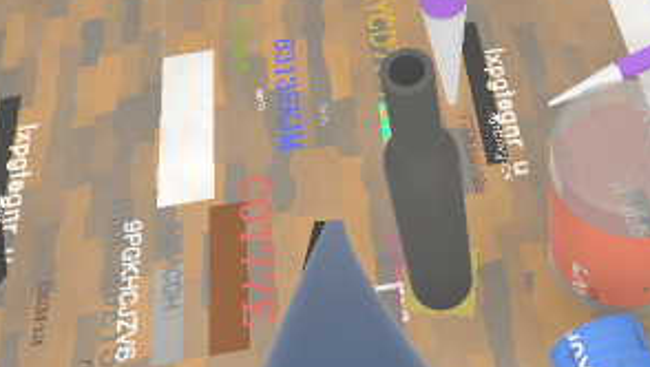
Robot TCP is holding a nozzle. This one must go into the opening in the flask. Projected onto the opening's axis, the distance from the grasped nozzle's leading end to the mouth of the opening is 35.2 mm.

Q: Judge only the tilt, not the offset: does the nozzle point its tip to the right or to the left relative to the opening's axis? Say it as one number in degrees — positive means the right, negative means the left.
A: -1
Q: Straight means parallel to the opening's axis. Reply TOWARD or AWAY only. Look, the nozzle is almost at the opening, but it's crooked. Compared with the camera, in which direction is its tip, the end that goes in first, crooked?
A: TOWARD
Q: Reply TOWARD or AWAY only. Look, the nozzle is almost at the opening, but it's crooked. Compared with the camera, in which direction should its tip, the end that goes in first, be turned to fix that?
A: AWAY
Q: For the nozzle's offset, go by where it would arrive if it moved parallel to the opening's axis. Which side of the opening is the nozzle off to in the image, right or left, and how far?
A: Right, 9.2 mm
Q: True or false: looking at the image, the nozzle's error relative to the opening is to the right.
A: True
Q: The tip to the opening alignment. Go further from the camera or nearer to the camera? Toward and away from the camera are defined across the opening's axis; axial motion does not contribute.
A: further
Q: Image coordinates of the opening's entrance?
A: [406, 70]
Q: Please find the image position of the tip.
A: [452, 101]
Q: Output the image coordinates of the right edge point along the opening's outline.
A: [425, 67]
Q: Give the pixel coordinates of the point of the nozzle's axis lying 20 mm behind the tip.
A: [447, 43]
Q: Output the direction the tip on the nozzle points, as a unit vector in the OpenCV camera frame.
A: [0.07, 0.67, 0.74]
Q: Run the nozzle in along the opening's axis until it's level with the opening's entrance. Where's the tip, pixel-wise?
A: [460, 181]
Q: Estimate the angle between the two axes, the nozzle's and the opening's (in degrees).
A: 2
